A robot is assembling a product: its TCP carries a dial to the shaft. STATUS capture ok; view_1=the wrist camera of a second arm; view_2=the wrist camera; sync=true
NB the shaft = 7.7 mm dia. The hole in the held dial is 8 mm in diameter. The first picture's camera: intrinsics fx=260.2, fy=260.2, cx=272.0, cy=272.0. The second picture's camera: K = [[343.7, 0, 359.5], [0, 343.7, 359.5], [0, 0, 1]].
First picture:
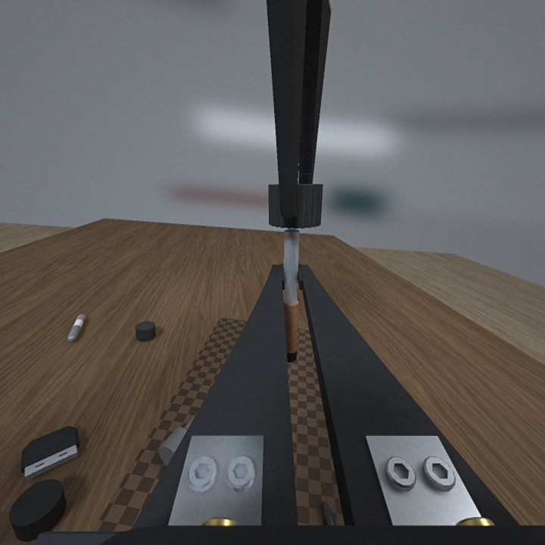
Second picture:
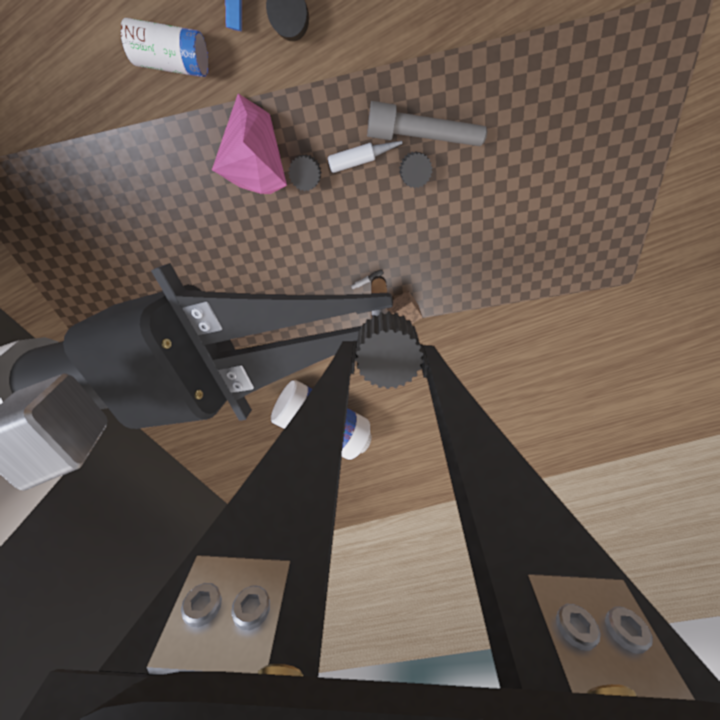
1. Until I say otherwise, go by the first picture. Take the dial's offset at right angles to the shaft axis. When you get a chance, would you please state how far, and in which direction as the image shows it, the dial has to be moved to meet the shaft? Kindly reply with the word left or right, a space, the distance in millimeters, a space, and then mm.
left 1.3 mm

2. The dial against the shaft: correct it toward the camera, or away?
toward the camera

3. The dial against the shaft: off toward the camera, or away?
away
